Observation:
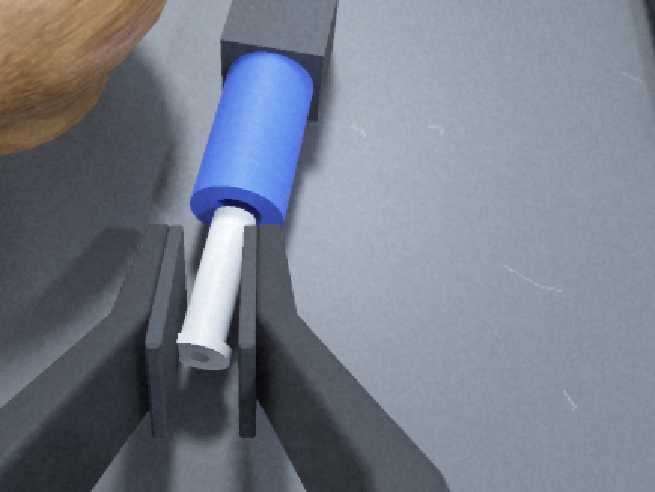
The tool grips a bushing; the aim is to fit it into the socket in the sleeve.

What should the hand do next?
It's lined up and straight, so slide it straight in.
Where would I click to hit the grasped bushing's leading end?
[235, 218]
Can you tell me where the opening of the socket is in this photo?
[236, 213]
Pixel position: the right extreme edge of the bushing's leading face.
[255, 223]
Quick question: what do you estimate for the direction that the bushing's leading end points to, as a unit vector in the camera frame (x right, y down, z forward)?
[0.20, -0.83, 0.52]
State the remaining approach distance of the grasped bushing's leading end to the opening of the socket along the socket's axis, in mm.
1.1 mm
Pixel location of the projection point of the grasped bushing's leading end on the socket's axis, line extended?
[235, 218]
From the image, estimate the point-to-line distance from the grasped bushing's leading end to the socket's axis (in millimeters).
0.0 mm
